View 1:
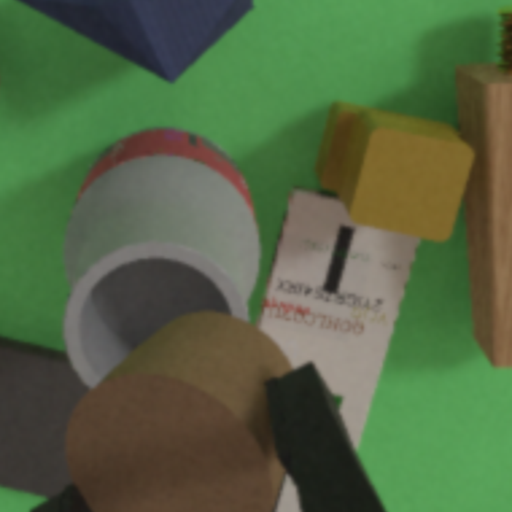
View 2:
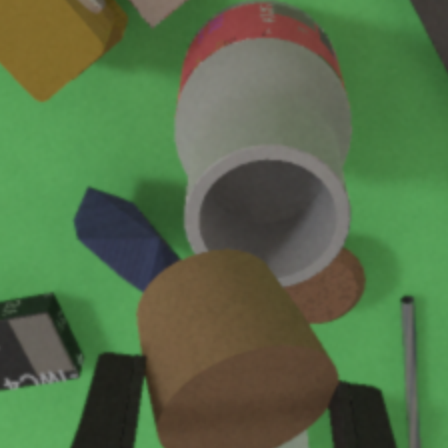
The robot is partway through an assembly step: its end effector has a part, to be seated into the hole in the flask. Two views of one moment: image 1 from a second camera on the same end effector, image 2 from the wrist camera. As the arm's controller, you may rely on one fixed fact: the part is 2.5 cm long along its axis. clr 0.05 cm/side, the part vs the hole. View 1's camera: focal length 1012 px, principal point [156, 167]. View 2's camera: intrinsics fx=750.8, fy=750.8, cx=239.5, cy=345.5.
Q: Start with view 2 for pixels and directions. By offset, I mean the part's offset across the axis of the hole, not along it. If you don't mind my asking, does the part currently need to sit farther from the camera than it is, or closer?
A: farther
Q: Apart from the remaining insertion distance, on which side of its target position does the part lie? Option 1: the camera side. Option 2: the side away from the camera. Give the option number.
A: 1
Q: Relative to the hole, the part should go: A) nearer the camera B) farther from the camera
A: B
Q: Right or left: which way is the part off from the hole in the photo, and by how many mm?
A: Left, 13 mm
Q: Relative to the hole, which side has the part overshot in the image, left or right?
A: Left
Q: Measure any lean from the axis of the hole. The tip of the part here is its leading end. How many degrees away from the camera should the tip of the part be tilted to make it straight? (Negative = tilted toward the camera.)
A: 10°
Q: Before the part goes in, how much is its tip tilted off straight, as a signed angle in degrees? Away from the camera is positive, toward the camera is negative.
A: -10°
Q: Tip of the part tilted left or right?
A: Left
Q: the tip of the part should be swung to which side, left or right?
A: right
